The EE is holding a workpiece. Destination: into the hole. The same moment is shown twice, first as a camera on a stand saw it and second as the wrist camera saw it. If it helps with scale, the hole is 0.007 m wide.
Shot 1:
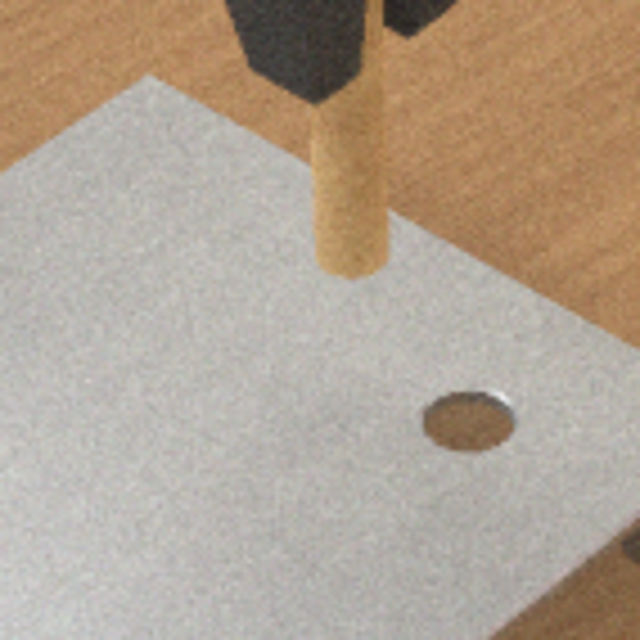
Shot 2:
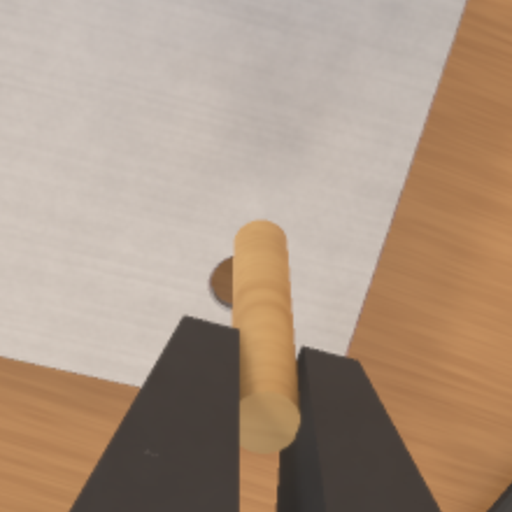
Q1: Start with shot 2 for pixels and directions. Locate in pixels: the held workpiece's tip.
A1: [260, 244]
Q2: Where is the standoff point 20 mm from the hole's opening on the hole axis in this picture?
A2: [240, 382]
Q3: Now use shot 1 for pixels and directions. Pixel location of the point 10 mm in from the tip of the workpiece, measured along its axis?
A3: [349, 153]
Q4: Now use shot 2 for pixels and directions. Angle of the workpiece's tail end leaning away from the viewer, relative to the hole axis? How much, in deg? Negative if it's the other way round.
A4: 0
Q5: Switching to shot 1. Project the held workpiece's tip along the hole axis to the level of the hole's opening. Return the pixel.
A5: [355, 362]
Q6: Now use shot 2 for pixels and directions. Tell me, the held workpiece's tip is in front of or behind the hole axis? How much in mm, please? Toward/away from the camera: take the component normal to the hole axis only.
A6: 11 mm in front
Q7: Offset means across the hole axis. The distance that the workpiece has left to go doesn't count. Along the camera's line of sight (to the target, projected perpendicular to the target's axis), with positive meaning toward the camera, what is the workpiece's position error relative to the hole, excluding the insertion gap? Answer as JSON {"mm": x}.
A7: {"mm": 11}
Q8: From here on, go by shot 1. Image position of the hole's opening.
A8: [468, 418]
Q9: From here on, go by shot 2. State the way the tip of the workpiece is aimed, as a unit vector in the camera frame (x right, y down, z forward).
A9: [-0.08, -0.25, 0.96]
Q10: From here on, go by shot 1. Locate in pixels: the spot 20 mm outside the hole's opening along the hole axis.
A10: [466, 219]
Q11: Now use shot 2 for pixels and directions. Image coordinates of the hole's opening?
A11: [241, 284]
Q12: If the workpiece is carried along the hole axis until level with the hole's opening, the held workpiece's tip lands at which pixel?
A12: [259, 200]
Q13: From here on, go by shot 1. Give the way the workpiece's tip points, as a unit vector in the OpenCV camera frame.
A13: [0.09, 0.78, 0.63]
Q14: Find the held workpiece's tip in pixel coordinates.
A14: [352, 254]
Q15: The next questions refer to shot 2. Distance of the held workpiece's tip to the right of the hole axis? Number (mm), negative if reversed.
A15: +2
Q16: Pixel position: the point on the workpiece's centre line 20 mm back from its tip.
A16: [263, 347]
